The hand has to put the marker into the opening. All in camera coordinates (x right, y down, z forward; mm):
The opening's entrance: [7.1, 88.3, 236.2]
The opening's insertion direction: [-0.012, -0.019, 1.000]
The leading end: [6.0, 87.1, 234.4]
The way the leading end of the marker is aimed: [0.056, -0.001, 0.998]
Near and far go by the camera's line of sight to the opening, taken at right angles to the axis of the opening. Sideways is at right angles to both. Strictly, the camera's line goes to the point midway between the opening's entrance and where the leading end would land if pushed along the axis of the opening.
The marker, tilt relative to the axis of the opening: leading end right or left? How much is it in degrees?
right, 4°

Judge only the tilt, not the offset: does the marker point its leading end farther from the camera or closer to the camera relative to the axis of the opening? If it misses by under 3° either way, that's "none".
none

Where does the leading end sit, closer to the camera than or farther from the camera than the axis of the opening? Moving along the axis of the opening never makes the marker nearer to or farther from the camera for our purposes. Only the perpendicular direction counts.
closer

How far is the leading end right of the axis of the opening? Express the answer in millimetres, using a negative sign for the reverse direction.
-1.0
